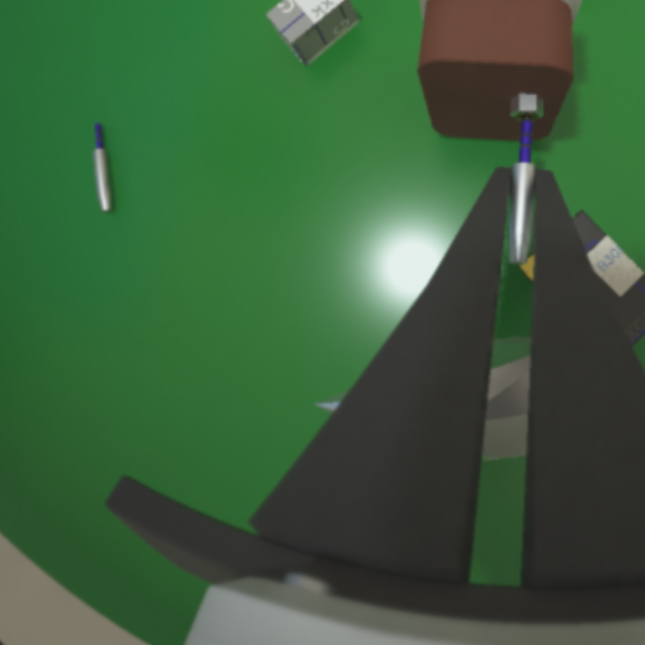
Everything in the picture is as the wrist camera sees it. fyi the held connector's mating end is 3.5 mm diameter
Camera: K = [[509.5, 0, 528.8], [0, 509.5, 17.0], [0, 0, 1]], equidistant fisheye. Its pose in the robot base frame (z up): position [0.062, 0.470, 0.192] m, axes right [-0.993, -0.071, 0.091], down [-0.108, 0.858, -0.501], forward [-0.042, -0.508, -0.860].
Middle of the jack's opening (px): (526, 116)
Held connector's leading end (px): (527, 121)
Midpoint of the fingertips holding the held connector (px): (523, 173)
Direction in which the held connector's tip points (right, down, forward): [0.06, -0.83, 0.55]
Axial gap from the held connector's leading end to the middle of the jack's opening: 2.4 mm
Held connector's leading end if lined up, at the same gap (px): (526, 123)
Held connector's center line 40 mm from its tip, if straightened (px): (525, 258)
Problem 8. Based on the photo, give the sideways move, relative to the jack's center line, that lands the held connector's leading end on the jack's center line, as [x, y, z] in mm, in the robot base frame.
[0.0, 0.0, -2.4]
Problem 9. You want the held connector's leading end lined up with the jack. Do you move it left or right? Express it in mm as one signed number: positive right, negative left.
-0.2
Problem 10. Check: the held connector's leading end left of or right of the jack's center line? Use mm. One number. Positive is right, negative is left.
0.2
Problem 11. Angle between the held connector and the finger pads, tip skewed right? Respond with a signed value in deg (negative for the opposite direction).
0
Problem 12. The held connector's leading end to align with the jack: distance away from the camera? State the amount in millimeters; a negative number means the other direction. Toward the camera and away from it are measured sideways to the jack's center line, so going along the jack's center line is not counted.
2.4
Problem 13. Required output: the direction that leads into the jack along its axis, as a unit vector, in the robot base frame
[0.06, -1.00, 0.00]
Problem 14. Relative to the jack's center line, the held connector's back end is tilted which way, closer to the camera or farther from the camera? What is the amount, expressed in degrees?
Closer, 3 deg
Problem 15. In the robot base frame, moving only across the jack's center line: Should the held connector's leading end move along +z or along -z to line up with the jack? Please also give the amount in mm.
-z, 2.4 mm
